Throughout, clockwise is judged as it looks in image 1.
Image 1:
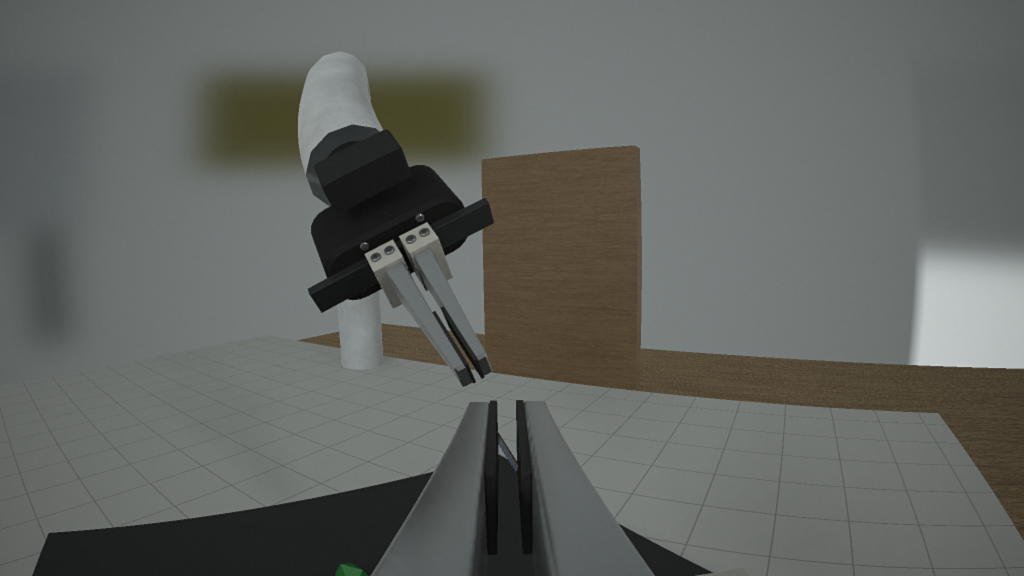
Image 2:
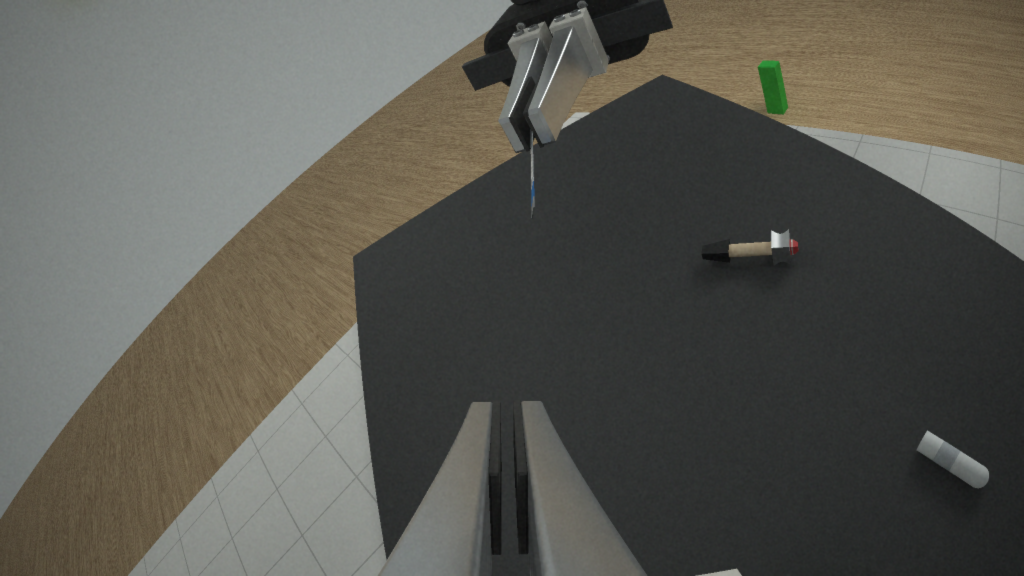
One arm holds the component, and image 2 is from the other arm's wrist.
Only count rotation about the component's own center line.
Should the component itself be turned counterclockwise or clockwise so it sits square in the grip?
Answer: clockwise
